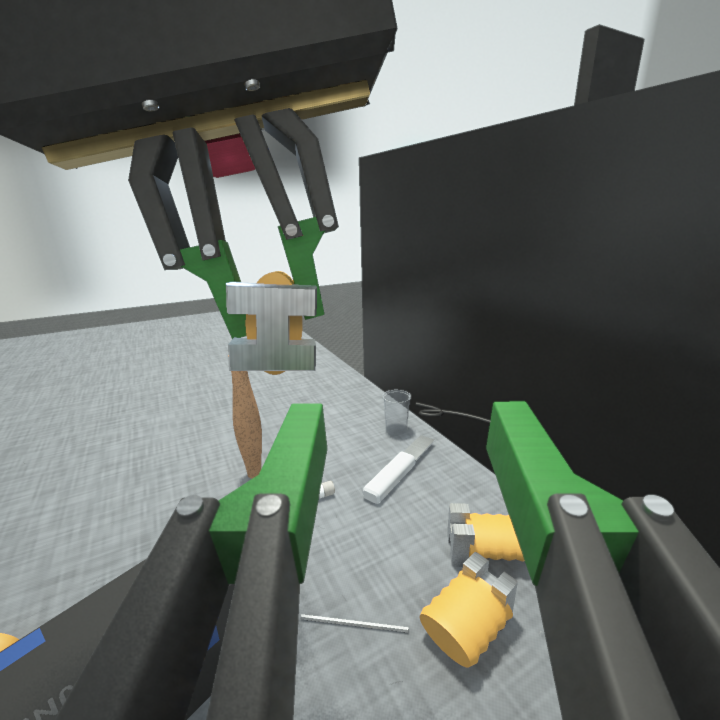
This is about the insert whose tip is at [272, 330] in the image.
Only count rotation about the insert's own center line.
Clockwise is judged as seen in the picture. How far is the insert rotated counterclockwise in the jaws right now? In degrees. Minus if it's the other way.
-17
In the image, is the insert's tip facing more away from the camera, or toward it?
toward
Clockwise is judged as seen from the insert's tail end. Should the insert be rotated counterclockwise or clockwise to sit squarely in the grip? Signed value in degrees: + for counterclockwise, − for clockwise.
-17
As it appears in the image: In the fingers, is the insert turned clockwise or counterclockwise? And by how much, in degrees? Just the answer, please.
clockwise, 17°
